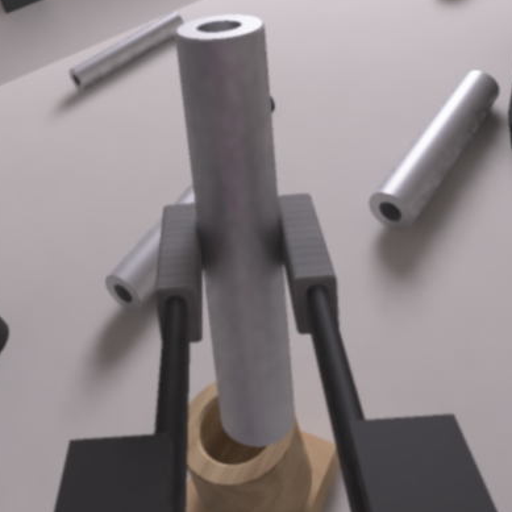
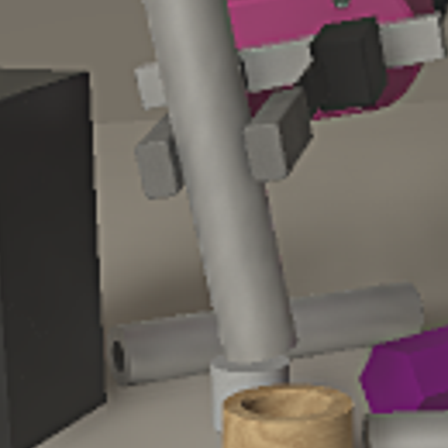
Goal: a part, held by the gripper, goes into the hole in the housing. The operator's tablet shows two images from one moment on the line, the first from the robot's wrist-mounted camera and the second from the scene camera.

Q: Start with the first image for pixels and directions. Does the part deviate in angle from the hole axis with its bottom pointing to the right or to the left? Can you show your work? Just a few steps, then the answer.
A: Bottom at [257, 414]
50 mm back along its center line: [240, 242]
If it were straight, that would be at [205, 263]
The difference has a component of 40.7 px to the right
At about 4.4 px/mm, that's 40.7 / 4.4 = 9.2 mm
Its top leans asin(9.2 / 50) = 11° that way, so its bottom points to the left
Answer: left

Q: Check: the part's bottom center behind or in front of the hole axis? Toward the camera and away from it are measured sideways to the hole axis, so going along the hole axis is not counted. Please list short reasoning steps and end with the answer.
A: The first image: bottom at [257, 414], hole at [235, 425]
The second image: bottom at [260, 348], hole at [287, 402]
Let g be the gap along the axis, d the offset away from the first image's camera, and s the offset to the right in the first image
s ≈ 6.3 mm
In the first image it looks 0.2 mm out along the axis: 0.62 g + 0.78 d - 0.02 s = 0.2
In the second image it looks 13.7 mm out along the axis: 0.95 g - 0.3 d = 13.7
Solving: g = 11.6 mm, d = -8.8 mm
Answer: in front

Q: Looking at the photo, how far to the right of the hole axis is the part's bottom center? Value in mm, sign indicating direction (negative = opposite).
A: 6.3

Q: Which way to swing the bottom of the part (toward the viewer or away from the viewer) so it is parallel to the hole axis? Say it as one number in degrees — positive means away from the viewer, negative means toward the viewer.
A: 4
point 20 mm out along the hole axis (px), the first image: [216, 373]
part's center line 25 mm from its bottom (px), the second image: [240, 252]
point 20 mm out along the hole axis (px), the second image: [286, 323]
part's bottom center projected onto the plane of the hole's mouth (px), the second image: [261, 392]
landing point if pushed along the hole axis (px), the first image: [268, 444]

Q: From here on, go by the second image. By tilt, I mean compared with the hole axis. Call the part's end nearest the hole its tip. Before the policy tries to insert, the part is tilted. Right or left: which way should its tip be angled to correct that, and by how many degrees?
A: Left, 11 degrees

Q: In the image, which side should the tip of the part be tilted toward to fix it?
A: Left
